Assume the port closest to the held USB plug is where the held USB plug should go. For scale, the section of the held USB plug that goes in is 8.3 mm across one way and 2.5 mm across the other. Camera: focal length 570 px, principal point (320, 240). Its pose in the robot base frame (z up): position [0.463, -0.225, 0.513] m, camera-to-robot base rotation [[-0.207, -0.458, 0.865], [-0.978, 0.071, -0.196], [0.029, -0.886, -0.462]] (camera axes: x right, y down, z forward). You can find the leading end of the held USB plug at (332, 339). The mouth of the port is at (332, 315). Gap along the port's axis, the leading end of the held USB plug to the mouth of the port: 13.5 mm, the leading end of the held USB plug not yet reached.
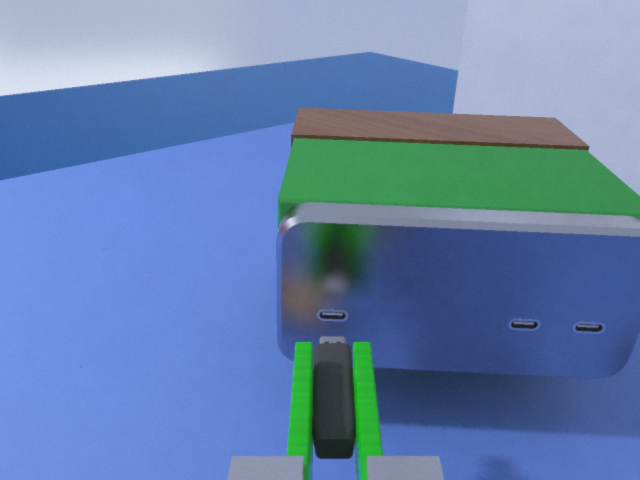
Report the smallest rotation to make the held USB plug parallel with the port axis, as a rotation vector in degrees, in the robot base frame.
[0, 0, -2]

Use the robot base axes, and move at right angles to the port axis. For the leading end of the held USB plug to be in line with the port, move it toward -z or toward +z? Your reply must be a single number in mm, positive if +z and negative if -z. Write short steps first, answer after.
Move to the right ≈ -0.4 mm, along [-0.25, -0.97, 0.01]
Move further from the camera ≈ 0.5 mm, along [0.00, -0.01, -1.00]
z: -0.4 × 0.01 + 0.5 × -1.0 = -0.5 mm
=> -0.5

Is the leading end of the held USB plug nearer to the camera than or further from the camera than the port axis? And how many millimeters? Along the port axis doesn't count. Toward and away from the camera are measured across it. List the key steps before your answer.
Tip at (332, 339), port at (332, 315)
Gap along the axis ≈ 13.5 mm
Pushed straight in, it lands at (333, 314)
Its miss has a component of 1.3 px nearer to the camera
Scale that way ≈ 2.48 px/mm
Offset = 1.3 / 2.48 = 0.5 mm
=> 0.5 mm nearer

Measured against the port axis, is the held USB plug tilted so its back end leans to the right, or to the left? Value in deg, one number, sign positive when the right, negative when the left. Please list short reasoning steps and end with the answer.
Tip at (332, 339)
30 mm back along its center line: (333, 408)
If it were straight, that would be at (330, 408)
The difference has a component of 3.5 px to the right
At about 3.77 px/mm, that's 3.5 / 3.77 = 0.9 mm
Its back end leans asin(0.9 / 30) = 2° that way, so its tip points to the left
=> 2

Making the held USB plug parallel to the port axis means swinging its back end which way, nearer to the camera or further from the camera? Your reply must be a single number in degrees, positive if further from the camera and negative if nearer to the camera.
0
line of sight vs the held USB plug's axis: 37°
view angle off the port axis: 35°
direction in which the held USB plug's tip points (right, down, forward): [0.01, -0.46, 0.89]
